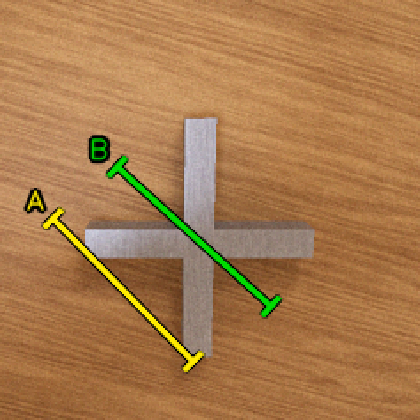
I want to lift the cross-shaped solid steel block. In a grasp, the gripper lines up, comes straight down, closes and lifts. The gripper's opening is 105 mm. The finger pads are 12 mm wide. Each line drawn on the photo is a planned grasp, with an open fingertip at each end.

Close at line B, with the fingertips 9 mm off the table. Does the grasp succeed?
Yes
